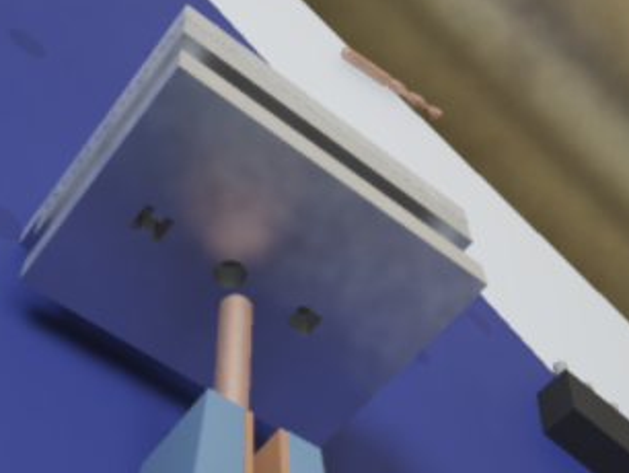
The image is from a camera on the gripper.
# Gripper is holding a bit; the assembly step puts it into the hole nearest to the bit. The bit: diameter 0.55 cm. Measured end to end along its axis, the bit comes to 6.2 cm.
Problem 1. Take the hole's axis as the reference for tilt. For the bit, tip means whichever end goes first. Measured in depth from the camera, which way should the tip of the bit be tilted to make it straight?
Away from the camera

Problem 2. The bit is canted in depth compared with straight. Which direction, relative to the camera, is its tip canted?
Toward the camera

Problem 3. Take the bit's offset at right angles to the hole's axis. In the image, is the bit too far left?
No

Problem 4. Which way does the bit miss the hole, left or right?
right

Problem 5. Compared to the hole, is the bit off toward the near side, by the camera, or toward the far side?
Toward the far side, 1.7 mm.

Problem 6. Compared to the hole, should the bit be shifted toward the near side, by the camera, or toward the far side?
Toward the near side, 1.7 mm.
